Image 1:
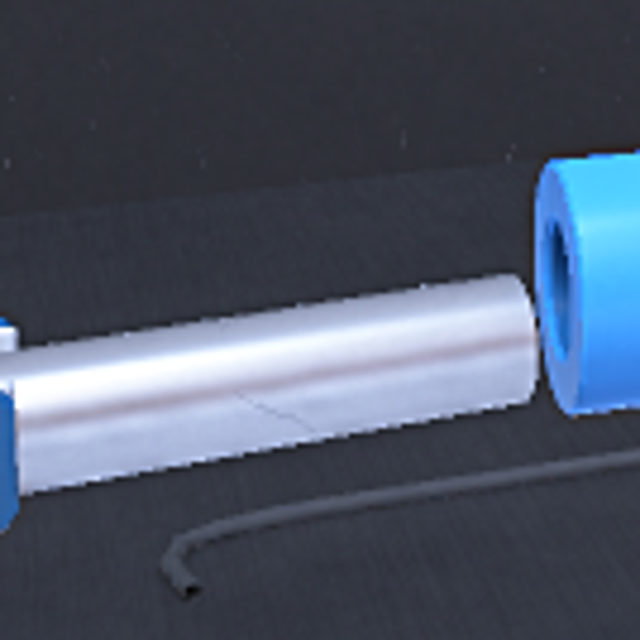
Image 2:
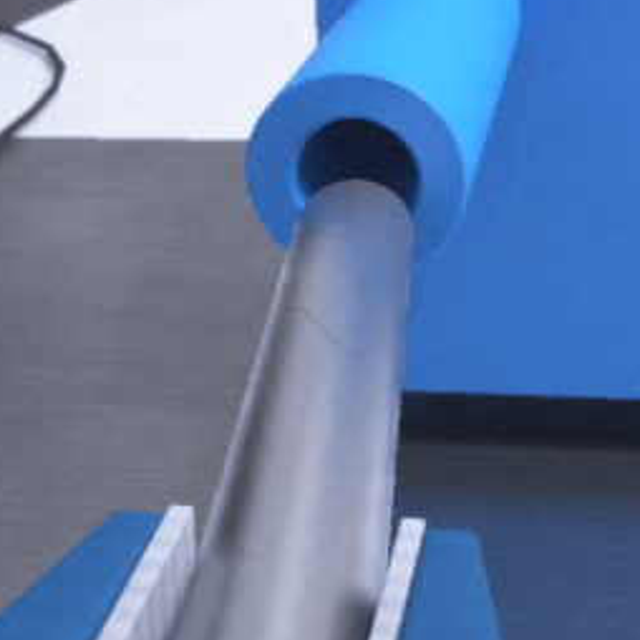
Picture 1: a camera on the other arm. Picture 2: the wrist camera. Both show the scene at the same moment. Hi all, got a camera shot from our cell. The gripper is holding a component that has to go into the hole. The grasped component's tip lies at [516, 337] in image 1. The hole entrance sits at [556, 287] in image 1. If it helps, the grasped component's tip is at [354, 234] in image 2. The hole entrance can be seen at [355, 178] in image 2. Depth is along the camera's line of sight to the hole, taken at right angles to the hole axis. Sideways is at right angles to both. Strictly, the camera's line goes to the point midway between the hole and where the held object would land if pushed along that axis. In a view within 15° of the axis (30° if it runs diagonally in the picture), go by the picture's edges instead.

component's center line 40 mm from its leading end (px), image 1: [97, 408]
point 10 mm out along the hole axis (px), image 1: [456, 299]
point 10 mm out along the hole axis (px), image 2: [330, 223]
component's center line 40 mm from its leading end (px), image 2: [302, 515]
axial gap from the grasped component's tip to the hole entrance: 4.3 mm
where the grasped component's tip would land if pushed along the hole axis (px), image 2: [364, 214]
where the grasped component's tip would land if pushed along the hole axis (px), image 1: [559, 332]
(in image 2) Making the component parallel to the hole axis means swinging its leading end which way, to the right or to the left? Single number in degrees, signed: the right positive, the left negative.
8
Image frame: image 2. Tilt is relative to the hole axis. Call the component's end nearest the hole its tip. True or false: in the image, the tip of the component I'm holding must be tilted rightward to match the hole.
True
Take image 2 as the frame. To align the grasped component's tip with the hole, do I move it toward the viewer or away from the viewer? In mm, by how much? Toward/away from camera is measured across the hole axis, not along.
toward, 3.5 mm
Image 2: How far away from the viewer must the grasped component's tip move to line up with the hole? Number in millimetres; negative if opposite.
-3.5
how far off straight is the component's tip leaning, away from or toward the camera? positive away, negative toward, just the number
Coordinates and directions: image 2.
+5°
